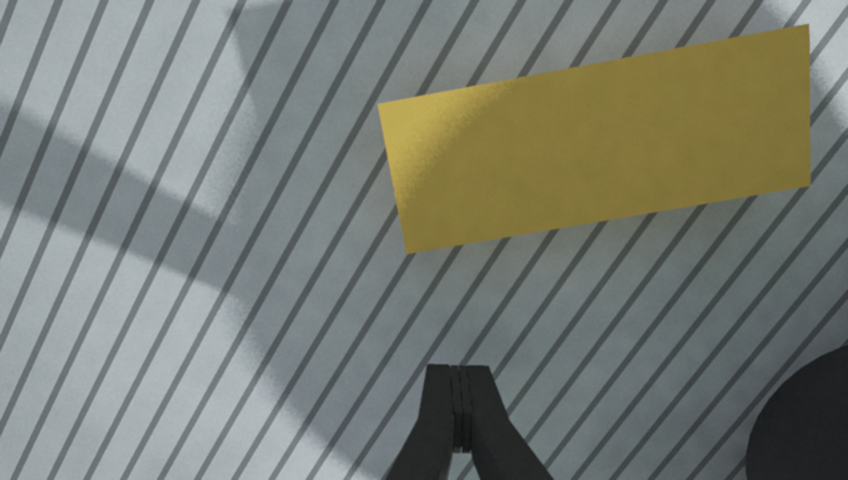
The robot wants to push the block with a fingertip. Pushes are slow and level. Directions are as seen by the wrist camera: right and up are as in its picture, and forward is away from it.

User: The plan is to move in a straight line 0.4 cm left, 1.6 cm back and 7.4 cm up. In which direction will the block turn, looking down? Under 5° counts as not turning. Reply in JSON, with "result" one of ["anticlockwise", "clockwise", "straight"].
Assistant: {"result": "clockwise"}

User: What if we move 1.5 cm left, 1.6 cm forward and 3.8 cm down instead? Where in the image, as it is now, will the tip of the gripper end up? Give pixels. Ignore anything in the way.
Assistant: (411, 476)
